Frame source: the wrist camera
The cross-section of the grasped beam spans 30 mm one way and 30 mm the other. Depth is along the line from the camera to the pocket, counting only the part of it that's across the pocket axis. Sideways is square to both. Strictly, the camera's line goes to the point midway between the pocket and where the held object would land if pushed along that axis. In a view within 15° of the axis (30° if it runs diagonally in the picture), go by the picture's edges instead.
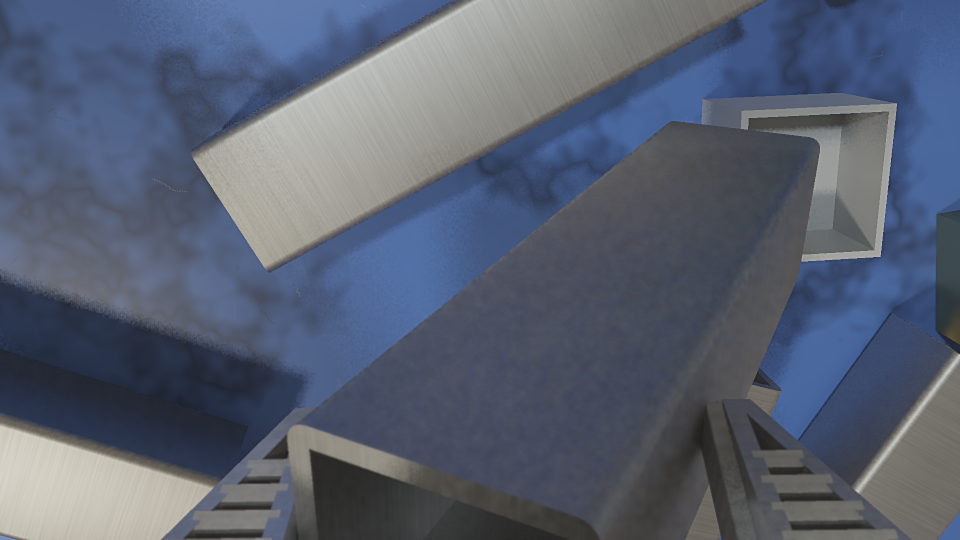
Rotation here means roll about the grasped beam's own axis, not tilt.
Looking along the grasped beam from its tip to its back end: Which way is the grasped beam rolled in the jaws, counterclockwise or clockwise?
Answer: Counterclockwise

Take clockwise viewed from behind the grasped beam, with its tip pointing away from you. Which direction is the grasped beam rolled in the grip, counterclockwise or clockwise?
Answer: Clockwise

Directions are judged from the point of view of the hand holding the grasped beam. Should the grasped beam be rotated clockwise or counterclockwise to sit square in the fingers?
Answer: Counterclockwise

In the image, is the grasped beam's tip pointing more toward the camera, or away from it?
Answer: Away
